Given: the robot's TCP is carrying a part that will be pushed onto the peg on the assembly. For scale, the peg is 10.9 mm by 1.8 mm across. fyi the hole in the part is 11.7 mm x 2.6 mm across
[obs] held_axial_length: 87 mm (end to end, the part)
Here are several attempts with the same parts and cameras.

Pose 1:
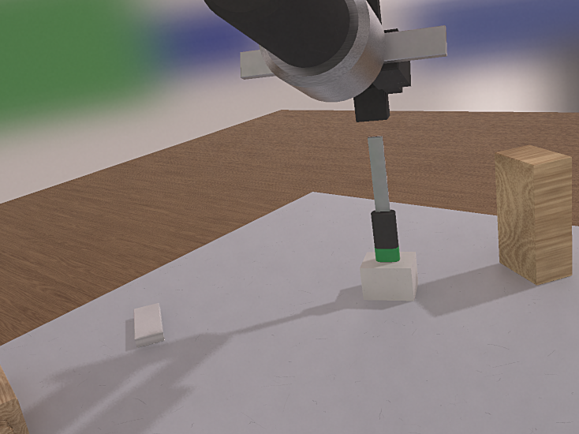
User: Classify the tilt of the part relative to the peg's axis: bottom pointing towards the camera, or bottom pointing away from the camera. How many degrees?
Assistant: 0°
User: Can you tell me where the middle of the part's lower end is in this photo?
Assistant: x=373, y=119
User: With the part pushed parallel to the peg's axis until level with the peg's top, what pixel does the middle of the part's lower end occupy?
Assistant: x=375, y=136

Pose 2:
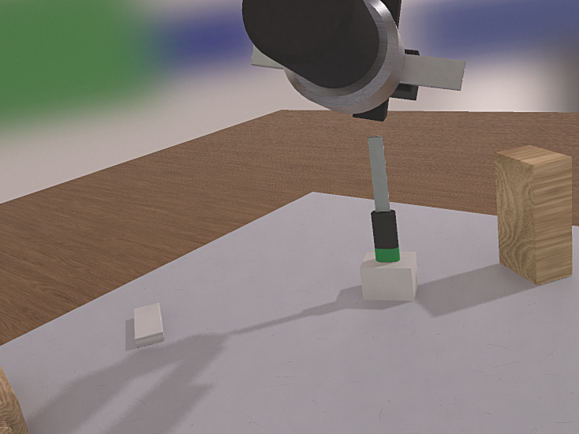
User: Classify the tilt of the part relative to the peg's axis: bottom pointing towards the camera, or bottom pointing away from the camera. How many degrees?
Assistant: 7° away
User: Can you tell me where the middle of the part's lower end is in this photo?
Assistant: x=369, y=116
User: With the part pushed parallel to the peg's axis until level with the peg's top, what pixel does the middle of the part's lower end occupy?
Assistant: x=371, y=136

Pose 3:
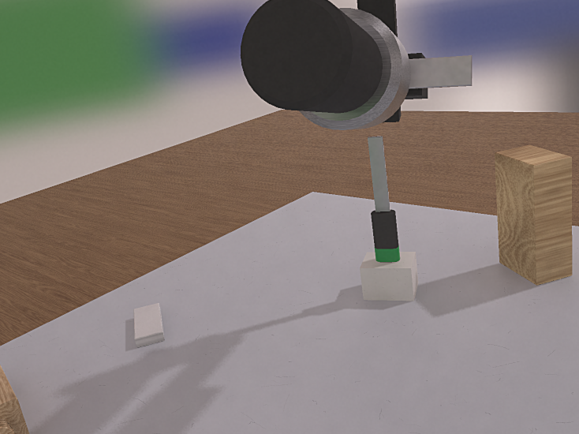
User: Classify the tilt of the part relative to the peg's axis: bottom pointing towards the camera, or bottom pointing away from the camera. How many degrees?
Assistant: 9° away
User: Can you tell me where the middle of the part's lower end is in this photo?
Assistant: x=384, y=119
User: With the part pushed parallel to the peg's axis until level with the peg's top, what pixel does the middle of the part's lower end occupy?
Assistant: x=385, y=135

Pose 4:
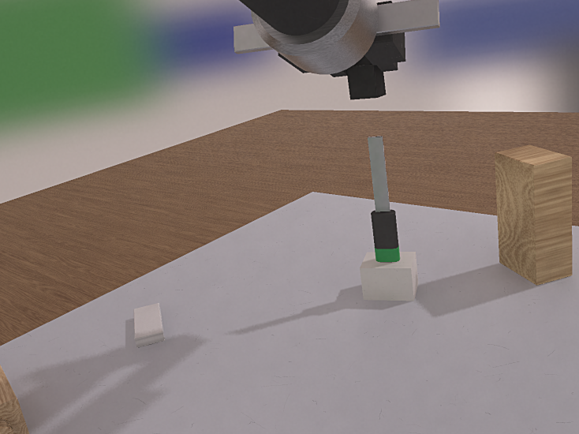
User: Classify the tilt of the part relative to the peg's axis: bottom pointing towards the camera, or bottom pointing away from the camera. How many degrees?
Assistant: 3° towards
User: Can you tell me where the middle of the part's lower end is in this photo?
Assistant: x=368, y=97
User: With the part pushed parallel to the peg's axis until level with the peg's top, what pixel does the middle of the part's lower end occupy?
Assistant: x=372, y=135

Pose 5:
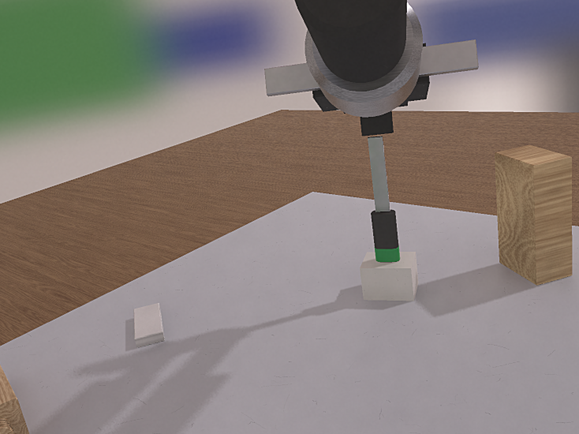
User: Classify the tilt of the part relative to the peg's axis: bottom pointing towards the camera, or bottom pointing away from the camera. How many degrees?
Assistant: 0°
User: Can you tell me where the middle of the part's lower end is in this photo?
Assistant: x=377, y=132
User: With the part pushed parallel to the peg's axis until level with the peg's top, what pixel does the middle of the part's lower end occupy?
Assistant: x=378, y=135
